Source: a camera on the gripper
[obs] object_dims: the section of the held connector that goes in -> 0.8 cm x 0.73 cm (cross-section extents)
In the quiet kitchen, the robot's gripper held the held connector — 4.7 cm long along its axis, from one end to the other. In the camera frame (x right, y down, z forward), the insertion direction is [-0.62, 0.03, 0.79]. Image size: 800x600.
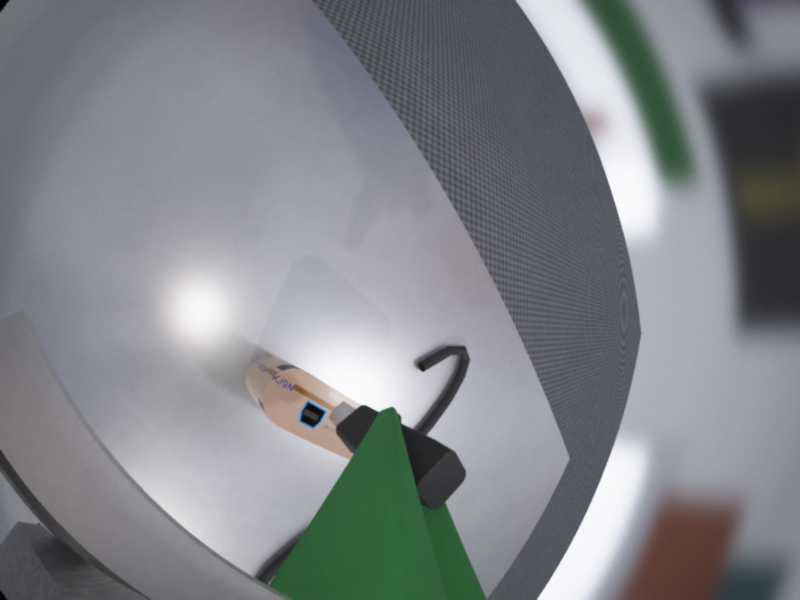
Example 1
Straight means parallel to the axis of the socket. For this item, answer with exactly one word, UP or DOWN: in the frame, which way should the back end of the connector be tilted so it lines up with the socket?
UP

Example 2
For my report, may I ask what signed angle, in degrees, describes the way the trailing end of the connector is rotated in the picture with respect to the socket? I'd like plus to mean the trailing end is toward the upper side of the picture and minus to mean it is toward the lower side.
-2°

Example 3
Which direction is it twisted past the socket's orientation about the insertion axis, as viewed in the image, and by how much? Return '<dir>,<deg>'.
clockwise,23

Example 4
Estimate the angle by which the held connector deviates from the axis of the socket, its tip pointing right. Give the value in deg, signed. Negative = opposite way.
1

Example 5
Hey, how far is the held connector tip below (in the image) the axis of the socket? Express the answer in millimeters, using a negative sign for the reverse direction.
-4.5

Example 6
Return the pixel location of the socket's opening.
(311, 415)

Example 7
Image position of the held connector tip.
(340, 416)

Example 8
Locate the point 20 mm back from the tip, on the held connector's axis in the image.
(373, 438)

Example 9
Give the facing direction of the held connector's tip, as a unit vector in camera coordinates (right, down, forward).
[-0.61, 0.00, 0.80]

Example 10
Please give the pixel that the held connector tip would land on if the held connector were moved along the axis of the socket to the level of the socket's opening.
(319, 403)

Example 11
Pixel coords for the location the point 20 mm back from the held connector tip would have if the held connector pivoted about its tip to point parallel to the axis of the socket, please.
(373, 436)
